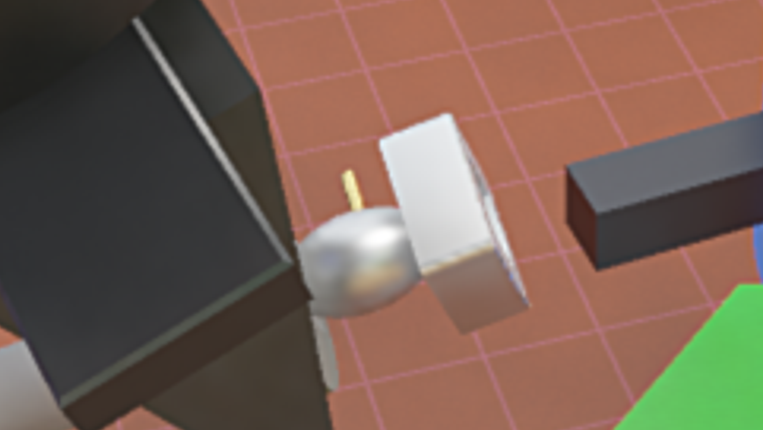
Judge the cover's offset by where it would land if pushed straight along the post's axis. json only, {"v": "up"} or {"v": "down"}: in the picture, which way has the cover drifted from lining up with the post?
{"v": "up"}
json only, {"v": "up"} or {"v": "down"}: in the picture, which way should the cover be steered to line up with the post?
{"v": "down"}
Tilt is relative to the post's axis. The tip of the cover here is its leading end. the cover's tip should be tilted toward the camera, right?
no
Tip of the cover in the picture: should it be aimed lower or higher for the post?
lower
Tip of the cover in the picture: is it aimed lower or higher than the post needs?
higher
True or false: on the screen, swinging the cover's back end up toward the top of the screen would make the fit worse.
False
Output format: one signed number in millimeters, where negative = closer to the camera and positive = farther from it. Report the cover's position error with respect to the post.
-8.9
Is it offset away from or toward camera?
Toward
